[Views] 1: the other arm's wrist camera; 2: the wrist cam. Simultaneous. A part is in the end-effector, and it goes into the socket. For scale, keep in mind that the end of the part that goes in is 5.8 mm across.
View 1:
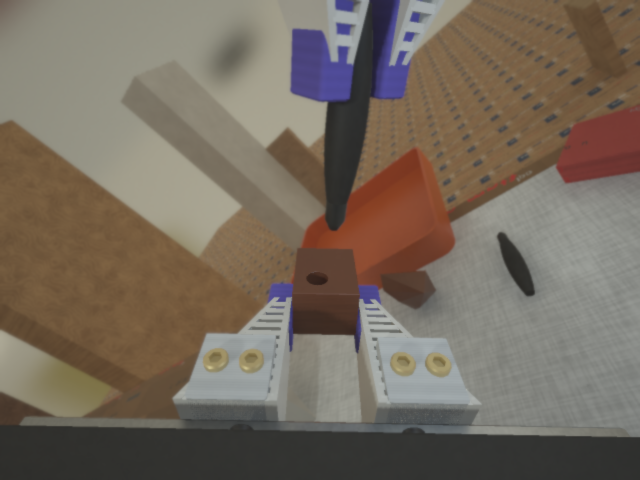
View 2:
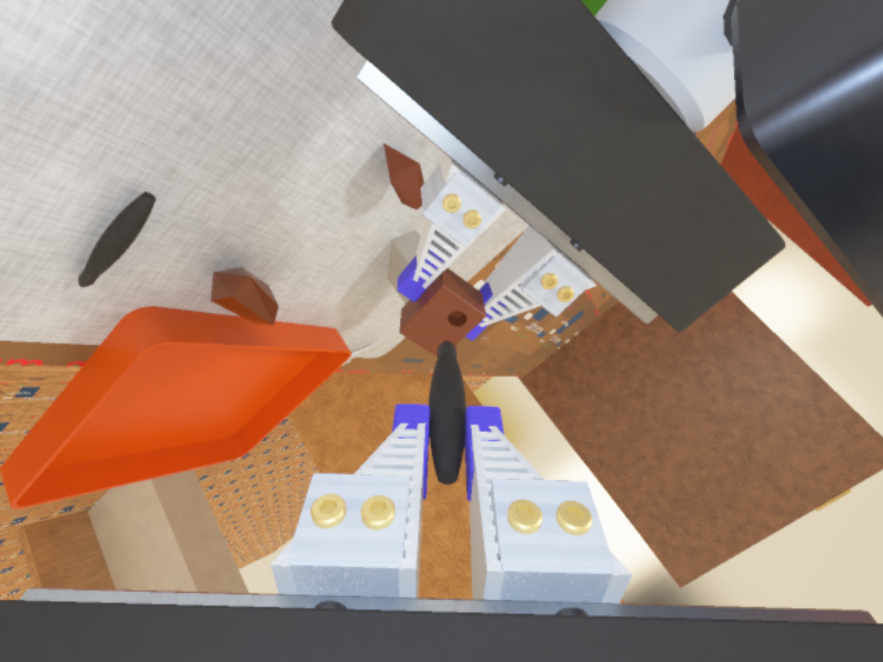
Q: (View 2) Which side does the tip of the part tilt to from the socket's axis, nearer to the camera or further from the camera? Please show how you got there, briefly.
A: Tip at (446, 343)
50 mm back along its center line: (447, 469)
If it were straight, that would be at (455, 476)
The difference has a component of 7.1 px nearer to the camera
At about 2.89 px/mm, that's 7.1 / 2.89 = 2.5 mm
Its tail end leans asin(2.5 / 50) = 3° that way, so its tip points further from the camera
Final answer: Further

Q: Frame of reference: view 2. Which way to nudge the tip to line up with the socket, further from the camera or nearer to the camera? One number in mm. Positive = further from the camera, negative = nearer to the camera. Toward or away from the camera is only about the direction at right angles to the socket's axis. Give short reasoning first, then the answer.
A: View 2: tip at (446, 343), socket at (457, 319)
View 1: tip at (333, 228), socket at (317, 278)
Let g be the gap along the axis, d the offset away from view 2's camera, and s the offset to the right in view 2
s ≈ -4.1 mm
In view 2 it looks 7.4 mm out along the axis: 0.55 g + 0.83 d + 0.02 s = 7.4
In view 1 it looks 13.9 mm out along the axis: 0.8 g + 0.43 d - 0.42 s = 13.9
Solving: g = 16.1 mm, d = -1.7 mm
Final answer: 1.7

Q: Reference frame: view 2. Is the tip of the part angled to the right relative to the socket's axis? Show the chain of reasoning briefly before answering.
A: Tip at (446, 343)
50 mm back along its center line: (447, 469)
If it were straight, that would be at (455, 476)
The difference has a component of 6.9 px to the left
At about 4.49 px/mm, that's 6.9 / 4.49 = 1.5 mm
Its tail end leans asin(1.5 / 50) = 2° that way, so its tip points to the right
Final answer: Yes
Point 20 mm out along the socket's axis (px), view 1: (318, 219)
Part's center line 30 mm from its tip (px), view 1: (346, 118)
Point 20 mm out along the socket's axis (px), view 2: (460, 354)
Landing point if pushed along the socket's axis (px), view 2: (445, 315)
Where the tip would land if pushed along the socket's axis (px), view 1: (331, 275)
